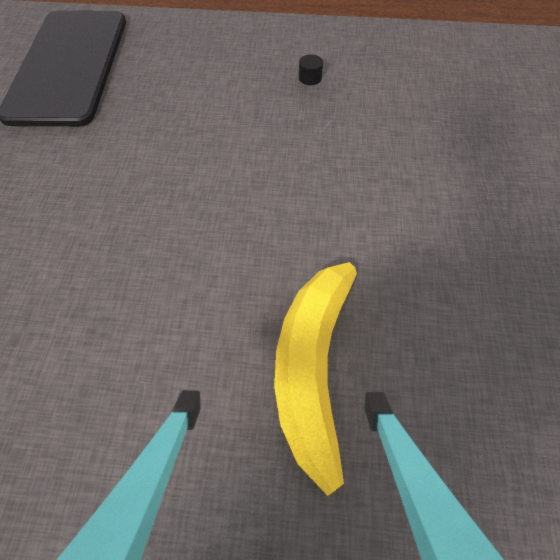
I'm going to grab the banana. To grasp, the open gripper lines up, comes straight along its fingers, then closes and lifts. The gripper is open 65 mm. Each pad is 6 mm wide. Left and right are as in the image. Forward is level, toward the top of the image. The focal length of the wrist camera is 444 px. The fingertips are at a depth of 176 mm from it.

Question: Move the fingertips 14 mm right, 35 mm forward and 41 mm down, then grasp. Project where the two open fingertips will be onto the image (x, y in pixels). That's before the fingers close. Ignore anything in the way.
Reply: [247, 353] and [373, 355]

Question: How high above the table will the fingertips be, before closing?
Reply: 11 mm

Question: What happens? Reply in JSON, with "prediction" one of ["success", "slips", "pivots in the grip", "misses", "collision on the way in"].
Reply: {"prediction": "success"}

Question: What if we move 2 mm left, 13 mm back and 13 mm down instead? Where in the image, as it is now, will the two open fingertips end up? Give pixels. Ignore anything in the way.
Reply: [198, 439] and [357, 441]

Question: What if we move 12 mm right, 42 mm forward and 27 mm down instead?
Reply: [241, 330] and [372, 331]

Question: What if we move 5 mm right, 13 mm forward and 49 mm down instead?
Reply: [228, 401] and [356, 402]

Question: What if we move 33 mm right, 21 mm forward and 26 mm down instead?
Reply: [283, 369] and [421, 370]

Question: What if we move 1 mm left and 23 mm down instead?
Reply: [207, 414] and [355, 415]

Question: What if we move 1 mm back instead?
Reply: [200, 401] and [364, 403]

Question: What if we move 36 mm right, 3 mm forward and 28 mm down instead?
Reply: [289, 411] and [433, 412]
